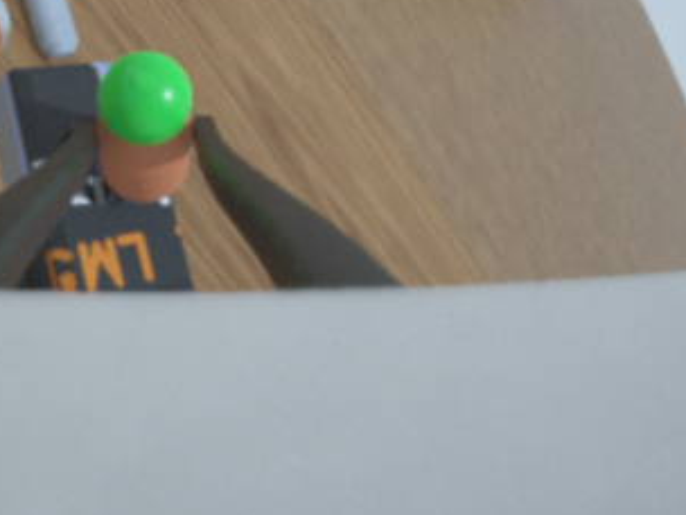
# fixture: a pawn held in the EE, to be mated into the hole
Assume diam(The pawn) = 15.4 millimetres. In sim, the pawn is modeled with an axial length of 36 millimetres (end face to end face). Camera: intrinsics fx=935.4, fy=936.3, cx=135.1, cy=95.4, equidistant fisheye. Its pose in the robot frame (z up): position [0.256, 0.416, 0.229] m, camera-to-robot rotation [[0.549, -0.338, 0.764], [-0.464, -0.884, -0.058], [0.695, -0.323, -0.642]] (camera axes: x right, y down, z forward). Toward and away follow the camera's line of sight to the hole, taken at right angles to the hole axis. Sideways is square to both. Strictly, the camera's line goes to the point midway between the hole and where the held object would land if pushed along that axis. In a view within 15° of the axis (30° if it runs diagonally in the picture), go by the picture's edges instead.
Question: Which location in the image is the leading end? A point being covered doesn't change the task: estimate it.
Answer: [144, 161]
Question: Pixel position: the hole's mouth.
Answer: [99, 160]
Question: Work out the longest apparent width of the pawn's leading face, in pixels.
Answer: 82 px
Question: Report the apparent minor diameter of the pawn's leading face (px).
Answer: 77 px
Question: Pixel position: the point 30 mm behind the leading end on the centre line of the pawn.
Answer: [144, 95]
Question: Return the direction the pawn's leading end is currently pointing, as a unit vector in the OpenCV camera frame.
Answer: [0.01, 0.38, 0.92]
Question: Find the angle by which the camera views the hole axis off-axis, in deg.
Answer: 33°
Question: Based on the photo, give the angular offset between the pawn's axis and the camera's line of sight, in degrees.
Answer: 18°
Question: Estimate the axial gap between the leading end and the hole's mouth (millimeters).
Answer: 6 mm
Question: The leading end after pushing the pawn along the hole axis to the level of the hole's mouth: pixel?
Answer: [128, 170]
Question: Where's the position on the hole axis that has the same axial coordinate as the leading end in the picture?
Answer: [115, 151]
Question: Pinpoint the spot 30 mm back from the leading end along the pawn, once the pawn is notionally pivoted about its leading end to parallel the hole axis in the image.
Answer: [246, 106]
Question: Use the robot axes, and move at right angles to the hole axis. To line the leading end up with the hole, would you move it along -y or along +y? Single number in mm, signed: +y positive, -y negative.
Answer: 4
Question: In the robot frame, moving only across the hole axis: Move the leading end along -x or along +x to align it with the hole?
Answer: -x
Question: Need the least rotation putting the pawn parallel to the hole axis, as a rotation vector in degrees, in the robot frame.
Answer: [18, 24, 2]
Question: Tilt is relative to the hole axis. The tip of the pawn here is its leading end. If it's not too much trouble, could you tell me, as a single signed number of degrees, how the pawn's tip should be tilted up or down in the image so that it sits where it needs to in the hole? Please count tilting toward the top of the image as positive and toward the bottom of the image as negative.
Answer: +17°
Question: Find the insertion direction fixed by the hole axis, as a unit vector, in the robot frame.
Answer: [0.23, -0.11, -0.97]
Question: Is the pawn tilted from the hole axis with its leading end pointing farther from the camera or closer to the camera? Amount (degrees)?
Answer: Farther, 26°
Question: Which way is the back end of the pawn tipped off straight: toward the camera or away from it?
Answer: The back end is tipped toward the camera.
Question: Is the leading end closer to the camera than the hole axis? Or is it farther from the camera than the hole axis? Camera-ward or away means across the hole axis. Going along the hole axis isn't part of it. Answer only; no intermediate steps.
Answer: Farther
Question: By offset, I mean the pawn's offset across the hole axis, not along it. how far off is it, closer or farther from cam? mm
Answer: farther, 4 mm
